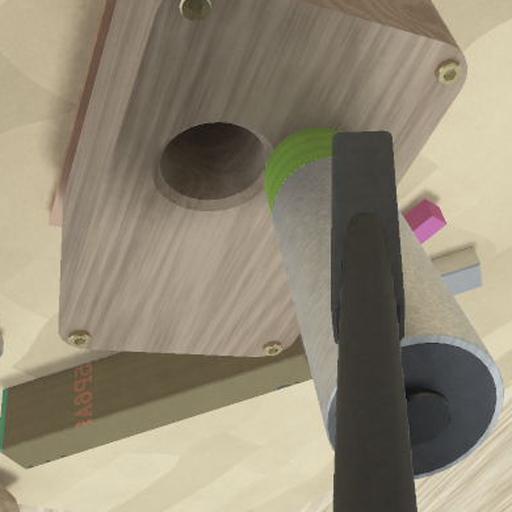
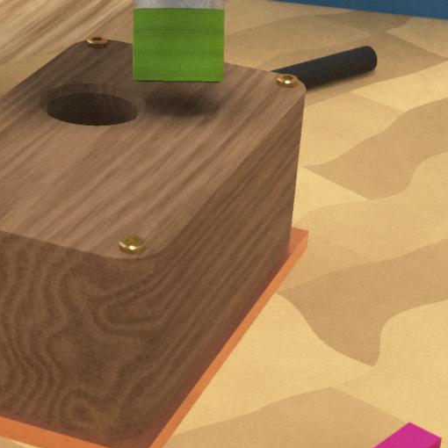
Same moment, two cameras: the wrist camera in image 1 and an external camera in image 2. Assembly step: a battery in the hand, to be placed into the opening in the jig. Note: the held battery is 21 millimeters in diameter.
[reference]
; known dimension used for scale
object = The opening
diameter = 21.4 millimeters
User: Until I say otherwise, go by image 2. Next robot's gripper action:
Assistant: Swing the battery's back end 2 degrees right and 22 degrees towards the camera, pivoting on its leading end. Move the battery 19.4 mm left and 0.6 mm towards the camera. Then slide it straight in.
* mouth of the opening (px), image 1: (214, 168)
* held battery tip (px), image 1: (315, 176)
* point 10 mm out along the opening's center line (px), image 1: (220, 204)
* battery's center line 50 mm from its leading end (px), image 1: (375, 315)
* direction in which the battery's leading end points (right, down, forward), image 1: [-0.18, -0.41, 0.90]
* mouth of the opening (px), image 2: (92, 103)
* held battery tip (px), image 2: (178, 81)
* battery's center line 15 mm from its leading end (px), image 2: (178, 15)
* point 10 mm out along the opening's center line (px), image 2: (93, 63)
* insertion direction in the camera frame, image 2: [-0.06, 0.88, 0.47]
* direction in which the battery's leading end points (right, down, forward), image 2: [-0.01, 0.99, 0.11]
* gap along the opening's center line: 6.4 mm
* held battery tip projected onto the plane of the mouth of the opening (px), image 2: (176, 107)
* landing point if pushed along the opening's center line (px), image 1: (309, 155)
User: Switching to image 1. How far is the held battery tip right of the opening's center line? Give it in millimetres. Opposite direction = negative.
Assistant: 19.3
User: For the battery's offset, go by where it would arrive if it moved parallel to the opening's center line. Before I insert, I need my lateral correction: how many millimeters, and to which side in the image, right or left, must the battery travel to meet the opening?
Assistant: 19.3 mm, left
